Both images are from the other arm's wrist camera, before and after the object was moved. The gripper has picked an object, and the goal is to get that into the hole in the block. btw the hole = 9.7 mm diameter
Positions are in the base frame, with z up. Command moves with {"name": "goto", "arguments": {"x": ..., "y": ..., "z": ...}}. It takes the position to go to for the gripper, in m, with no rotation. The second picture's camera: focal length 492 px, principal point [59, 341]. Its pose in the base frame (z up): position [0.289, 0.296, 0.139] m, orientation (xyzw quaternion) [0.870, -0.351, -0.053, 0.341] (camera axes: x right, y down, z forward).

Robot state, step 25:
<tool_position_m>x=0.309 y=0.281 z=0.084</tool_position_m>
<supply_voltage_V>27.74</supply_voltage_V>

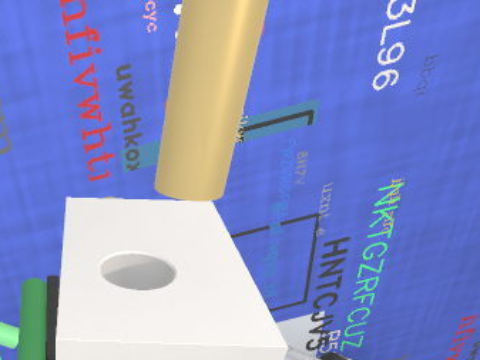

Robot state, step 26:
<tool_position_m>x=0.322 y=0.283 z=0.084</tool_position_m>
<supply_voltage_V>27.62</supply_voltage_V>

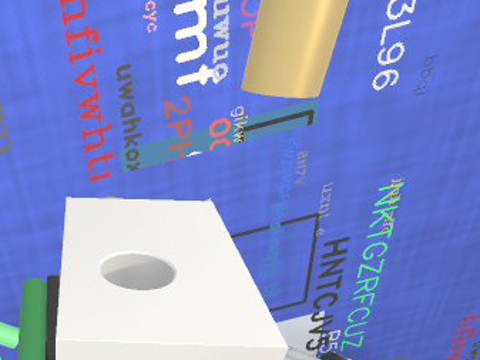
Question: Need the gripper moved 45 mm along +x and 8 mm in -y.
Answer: {"name": "goto", "arguments": {"x": 0.367, "y": 0.275, "z": 0.084}}
